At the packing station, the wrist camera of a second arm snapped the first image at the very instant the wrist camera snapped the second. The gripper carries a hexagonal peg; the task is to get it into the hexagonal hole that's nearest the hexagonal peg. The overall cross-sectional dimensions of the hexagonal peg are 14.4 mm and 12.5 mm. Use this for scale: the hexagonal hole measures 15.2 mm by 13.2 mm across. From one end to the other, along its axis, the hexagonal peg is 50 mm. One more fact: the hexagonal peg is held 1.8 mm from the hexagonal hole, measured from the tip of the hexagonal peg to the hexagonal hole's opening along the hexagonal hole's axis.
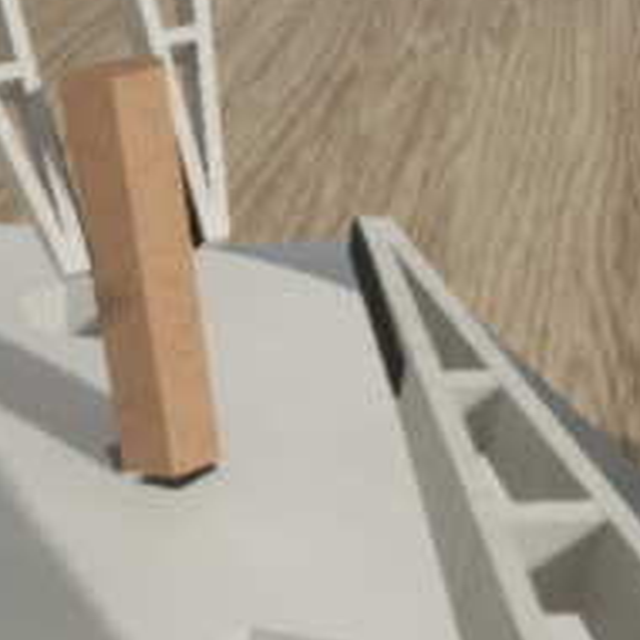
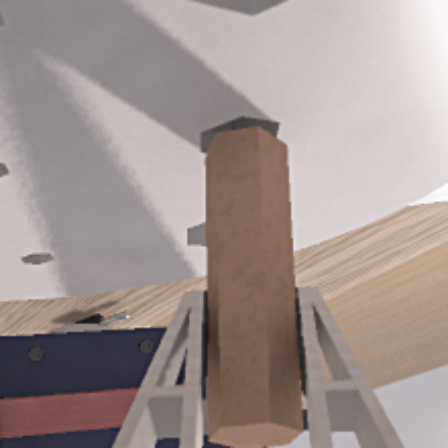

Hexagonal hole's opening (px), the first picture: (161, 458)
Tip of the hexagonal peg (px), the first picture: (171, 453)
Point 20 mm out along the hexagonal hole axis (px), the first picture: (169, 321)
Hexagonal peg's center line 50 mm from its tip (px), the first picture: (111, 69)
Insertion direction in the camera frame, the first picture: [-0.02, 0.89, 0.45]
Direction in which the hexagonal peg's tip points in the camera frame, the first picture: [0.16, 0.93, 0.32]
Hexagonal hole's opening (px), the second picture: (239, 137)
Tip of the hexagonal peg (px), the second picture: (245, 151)
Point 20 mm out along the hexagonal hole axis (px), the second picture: (260, 249)
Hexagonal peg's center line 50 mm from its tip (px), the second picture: (255, 435)
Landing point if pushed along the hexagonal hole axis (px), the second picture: (244, 141)
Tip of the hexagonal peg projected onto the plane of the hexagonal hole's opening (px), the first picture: (171, 465)

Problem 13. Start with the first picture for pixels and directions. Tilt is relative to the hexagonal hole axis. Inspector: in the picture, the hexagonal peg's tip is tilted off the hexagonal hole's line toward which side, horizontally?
Right

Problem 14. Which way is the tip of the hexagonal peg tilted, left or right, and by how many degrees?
Right, 11.5 degrees

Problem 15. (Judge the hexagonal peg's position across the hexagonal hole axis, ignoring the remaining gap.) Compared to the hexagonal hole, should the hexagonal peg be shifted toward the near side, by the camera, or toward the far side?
Toward the far side, 1.3 mm.

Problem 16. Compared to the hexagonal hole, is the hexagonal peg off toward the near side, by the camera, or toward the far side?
Toward the near side, 1.3 mm.

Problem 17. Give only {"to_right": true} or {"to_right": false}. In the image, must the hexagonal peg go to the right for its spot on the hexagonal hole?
{"to_right": false}

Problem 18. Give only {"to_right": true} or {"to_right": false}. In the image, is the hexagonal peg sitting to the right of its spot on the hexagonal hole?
{"to_right": true}

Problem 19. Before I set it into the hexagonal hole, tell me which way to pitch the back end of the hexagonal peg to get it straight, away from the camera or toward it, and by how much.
Toward the camera by 6.6°

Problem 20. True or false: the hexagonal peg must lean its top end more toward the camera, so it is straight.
True

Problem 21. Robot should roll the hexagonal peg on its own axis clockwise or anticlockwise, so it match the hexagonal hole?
anticlockwise

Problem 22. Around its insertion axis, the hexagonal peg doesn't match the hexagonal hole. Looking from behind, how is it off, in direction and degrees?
Clockwise by 14.0°

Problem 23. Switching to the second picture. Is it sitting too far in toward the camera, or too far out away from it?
Too far out away from it

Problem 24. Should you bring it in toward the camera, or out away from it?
In toward the camera
